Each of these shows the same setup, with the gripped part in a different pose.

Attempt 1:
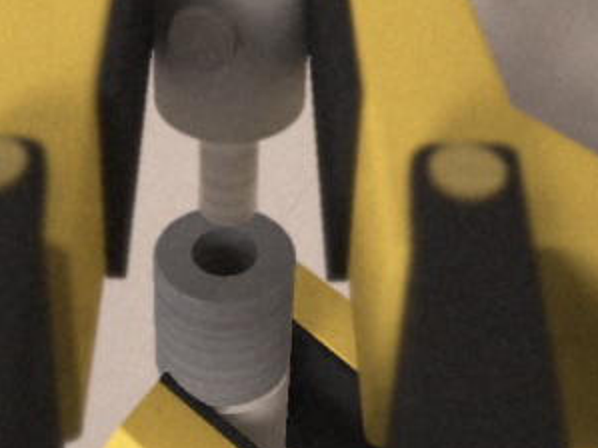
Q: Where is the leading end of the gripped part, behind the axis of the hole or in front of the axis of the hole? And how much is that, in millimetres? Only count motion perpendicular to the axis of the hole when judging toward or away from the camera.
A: Behind, 0.2 mm
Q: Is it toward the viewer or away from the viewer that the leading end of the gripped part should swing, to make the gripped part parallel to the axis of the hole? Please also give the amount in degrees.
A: 0 degrees
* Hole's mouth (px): (224, 252)
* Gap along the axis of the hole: 6.7 mm

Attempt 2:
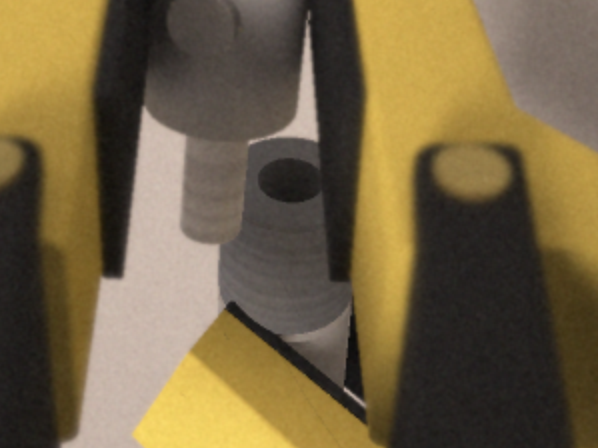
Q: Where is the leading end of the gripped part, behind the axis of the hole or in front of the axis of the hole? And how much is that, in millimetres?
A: In front, 9.2 mm
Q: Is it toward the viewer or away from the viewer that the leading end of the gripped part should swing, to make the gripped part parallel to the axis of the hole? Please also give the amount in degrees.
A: Away, 9 degrees
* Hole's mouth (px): (290, 180)
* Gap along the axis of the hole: 1.1 mm

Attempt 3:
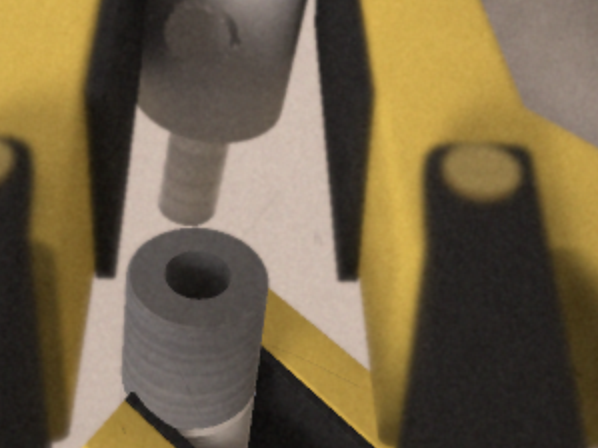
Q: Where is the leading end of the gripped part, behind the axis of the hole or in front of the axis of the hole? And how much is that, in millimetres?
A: Behind, 0.7 mm
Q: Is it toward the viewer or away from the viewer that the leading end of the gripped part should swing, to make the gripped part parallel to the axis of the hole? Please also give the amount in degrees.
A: Away, 1 degree
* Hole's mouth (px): (197, 274)
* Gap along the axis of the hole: 9.3 mm
